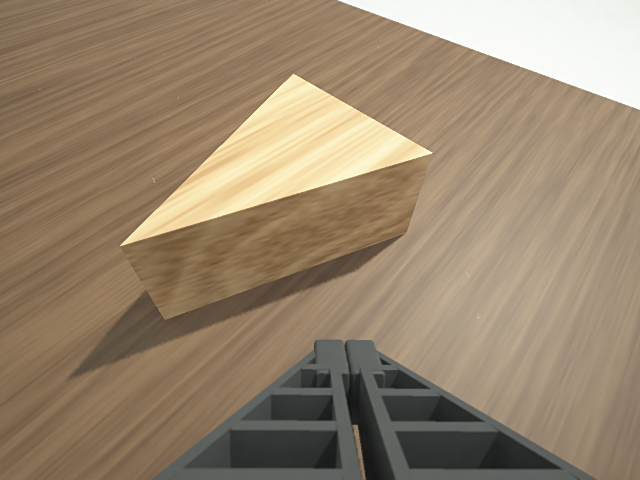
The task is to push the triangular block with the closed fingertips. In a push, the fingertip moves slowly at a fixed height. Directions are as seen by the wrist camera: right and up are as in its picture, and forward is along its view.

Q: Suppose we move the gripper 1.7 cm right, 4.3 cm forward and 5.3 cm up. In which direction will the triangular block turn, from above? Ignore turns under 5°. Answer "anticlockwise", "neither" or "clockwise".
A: anticlockwise

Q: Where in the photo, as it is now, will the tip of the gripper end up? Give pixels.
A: (379, 191)

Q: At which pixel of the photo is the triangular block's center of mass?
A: (295, 190)

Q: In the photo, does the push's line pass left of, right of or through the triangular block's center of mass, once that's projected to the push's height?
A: Right of it
